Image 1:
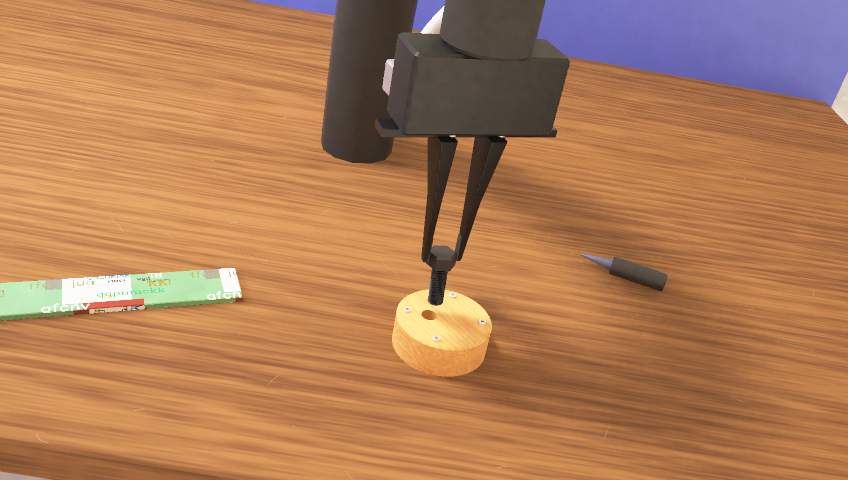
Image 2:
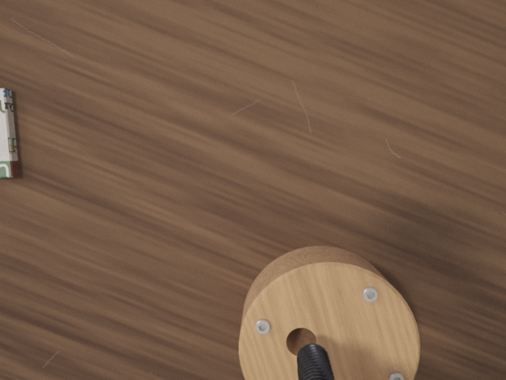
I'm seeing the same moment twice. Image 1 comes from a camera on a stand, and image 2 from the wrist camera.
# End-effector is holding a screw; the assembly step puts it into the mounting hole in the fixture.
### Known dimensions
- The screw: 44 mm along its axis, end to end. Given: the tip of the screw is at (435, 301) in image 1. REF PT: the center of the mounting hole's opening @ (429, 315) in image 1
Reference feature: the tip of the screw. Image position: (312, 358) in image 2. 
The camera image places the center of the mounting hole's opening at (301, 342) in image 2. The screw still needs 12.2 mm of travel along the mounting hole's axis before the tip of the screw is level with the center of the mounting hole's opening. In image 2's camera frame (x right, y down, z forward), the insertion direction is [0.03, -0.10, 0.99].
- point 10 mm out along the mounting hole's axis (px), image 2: (304, 356)
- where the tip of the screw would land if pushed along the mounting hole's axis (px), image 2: (308, 341)
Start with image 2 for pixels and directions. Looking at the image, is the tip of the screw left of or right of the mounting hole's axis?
right
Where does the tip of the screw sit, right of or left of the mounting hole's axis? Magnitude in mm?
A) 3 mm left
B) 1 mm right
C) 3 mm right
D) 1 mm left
C
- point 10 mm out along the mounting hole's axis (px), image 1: (431, 304)
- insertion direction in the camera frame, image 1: [-0.16, 0.83, 0.53]
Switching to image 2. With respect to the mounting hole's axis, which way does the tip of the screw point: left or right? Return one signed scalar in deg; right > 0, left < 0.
1.8
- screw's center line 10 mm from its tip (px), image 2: (315, 373)
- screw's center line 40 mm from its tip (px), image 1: (441, 256)
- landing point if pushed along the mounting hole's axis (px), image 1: (432, 314)
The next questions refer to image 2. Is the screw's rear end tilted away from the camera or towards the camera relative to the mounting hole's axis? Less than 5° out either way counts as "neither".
neither
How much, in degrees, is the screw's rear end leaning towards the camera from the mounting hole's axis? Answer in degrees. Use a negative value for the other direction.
2.4
